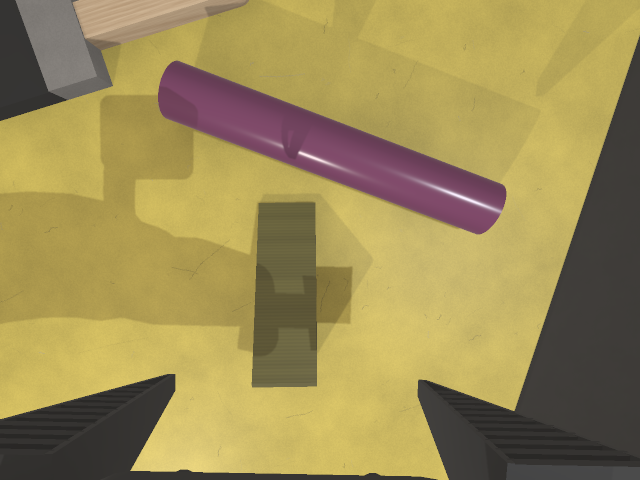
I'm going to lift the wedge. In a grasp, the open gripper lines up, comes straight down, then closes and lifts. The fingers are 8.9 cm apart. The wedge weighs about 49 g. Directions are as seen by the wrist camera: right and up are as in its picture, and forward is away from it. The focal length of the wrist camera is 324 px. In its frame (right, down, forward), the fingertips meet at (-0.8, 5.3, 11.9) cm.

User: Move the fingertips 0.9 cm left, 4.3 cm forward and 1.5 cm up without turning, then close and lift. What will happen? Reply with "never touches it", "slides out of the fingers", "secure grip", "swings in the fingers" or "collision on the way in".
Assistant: never touches it

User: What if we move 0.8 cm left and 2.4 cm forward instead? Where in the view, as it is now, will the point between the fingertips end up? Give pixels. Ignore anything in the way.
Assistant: (283, 360)

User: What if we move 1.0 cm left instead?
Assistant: (270, 385)

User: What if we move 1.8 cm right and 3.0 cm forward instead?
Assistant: (339, 355)
